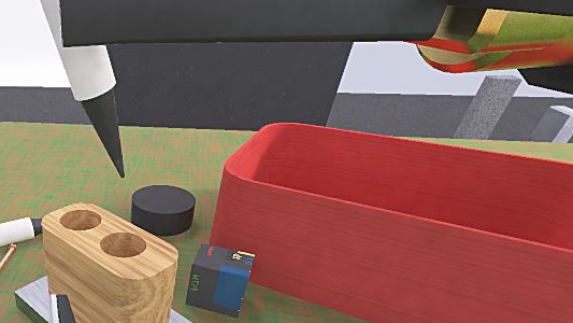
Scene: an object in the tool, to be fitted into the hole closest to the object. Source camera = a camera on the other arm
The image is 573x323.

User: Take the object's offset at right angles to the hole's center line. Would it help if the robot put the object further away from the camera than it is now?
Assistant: No

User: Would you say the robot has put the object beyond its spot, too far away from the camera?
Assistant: Yes

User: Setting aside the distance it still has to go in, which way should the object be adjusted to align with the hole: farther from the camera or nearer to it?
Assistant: Nearer

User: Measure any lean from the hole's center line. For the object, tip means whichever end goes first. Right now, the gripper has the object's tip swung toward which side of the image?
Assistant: Right

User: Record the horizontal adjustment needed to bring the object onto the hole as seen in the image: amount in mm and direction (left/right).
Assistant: 1.1 mm right

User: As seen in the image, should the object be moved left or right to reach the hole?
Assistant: Right

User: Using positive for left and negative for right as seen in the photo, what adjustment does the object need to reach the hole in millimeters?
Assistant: -1.1 mm

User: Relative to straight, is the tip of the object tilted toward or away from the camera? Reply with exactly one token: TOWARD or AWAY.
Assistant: AWAY
